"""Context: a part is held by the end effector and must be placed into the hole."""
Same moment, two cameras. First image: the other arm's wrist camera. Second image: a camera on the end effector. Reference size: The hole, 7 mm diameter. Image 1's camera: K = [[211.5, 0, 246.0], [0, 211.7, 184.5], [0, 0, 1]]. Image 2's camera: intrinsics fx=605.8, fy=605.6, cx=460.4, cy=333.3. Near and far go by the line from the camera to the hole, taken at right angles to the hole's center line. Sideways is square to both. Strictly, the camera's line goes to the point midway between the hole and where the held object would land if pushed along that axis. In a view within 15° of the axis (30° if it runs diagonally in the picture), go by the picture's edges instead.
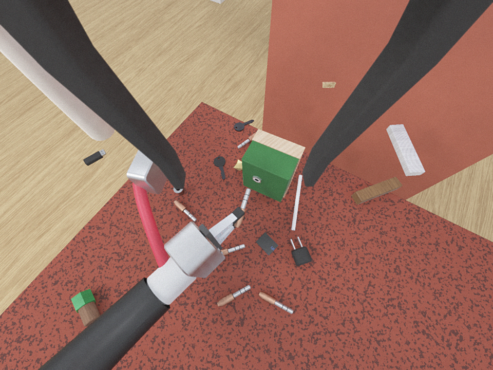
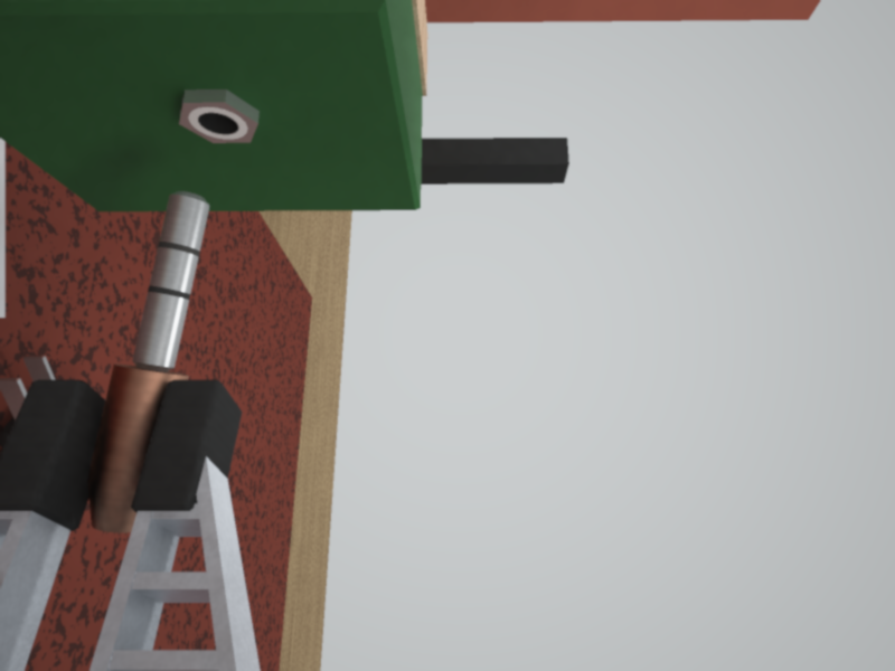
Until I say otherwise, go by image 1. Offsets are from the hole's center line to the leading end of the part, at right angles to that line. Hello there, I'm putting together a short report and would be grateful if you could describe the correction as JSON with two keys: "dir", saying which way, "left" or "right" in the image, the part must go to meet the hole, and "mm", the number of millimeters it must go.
{"dir": "right", "mm": 4}
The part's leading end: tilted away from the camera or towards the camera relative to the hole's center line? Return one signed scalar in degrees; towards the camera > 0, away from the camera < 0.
8
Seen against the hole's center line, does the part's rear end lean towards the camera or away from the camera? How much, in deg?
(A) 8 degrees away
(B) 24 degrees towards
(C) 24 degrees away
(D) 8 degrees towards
A
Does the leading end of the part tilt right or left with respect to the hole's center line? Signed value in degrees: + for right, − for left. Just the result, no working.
-10
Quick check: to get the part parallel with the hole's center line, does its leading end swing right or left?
right
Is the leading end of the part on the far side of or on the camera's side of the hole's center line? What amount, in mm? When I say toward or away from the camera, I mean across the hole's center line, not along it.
far side, 2 mm
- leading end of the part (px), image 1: (249, 188)
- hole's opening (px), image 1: (256, 180)
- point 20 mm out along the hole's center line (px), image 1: (250, 191)
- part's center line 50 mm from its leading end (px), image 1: (237, 223)
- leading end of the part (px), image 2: (190, 195)
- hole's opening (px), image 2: (218, 123)
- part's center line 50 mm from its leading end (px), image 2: (125, 491)
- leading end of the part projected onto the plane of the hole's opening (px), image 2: (201, 110)
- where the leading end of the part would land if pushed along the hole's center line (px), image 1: (254, 179)
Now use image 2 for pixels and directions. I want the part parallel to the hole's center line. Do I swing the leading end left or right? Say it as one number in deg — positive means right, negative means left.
-5
